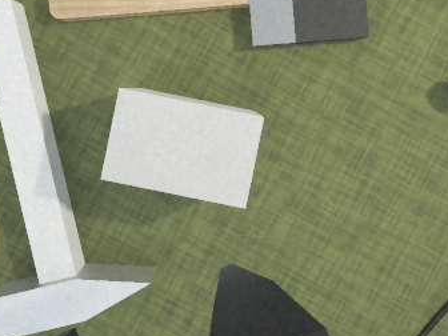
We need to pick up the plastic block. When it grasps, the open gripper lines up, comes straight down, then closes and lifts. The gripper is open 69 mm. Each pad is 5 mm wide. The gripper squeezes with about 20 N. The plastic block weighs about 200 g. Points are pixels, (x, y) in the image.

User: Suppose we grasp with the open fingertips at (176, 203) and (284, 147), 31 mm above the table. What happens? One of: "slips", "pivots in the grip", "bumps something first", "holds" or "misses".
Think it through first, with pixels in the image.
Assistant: Way in: clear.
The fingers overlap it by 32 mm from their tips.
They meet a corner or a slope.
That's too steep for friction to hold.
Answer: slips
